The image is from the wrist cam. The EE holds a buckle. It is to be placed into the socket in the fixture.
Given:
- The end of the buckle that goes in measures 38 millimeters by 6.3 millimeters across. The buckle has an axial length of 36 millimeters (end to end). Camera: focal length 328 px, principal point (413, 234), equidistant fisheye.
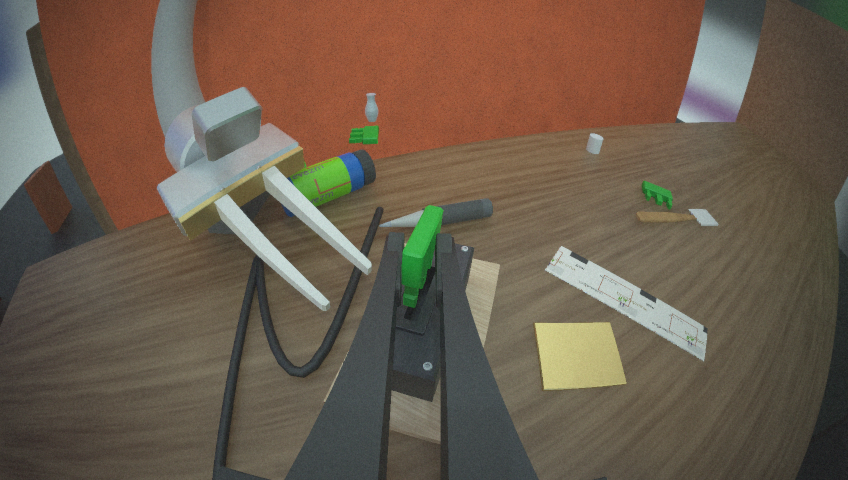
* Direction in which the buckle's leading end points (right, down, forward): [-0.08, 0.80, 0.59]
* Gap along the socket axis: 4.1 mm
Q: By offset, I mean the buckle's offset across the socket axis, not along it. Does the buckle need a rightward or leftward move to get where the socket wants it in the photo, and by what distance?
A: Rightward, 1.7 mm
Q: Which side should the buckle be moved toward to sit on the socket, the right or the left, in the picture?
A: right
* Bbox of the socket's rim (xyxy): [403, 264, 436, 321]
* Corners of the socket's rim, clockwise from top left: (425, 264), (436, 267), (416, 321), (403, 318)
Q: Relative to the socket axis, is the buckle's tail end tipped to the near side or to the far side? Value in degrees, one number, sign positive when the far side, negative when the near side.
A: 5
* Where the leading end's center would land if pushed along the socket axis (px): (418, 288)
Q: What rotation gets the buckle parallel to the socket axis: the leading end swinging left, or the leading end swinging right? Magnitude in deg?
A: Right, 4°
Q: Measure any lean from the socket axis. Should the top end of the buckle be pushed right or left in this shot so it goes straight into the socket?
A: Left.
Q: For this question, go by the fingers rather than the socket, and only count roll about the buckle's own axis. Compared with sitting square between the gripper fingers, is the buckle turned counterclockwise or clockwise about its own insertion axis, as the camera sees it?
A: Clockwise
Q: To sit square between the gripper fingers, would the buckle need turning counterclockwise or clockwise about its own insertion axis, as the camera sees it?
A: Counterclockwise
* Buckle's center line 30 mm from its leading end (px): (423, 238)
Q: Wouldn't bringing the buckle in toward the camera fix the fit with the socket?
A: Yes
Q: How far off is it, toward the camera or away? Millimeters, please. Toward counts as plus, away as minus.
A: -1.9 mm
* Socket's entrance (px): (421, 291)
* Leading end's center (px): (418, 283)
